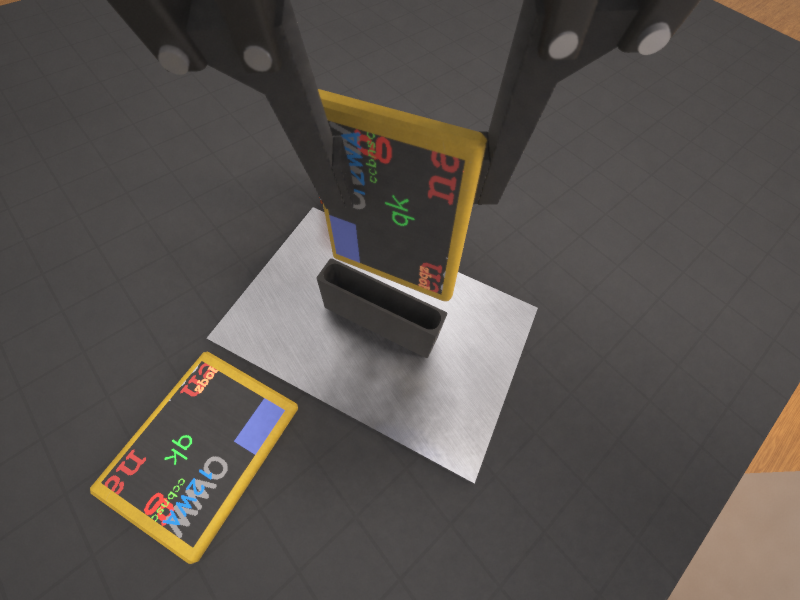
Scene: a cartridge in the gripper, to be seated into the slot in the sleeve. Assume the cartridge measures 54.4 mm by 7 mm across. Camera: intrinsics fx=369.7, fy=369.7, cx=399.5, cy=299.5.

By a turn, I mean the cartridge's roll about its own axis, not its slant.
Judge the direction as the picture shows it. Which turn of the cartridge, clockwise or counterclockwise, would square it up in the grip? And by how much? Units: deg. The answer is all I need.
counterclockwise, 26 deg
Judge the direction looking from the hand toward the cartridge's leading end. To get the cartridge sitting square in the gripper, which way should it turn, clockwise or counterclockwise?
counterclockwise
